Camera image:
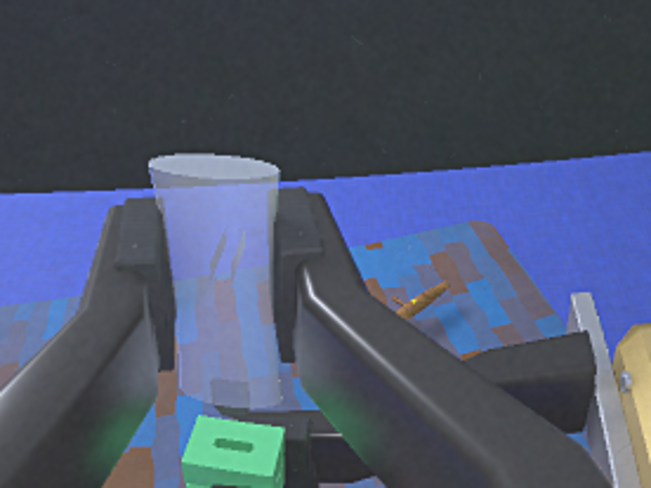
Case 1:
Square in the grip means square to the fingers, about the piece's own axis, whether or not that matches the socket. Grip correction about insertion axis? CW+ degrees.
-17°

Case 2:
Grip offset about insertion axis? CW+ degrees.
+17°

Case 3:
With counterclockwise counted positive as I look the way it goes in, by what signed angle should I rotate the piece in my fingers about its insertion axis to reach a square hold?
17°
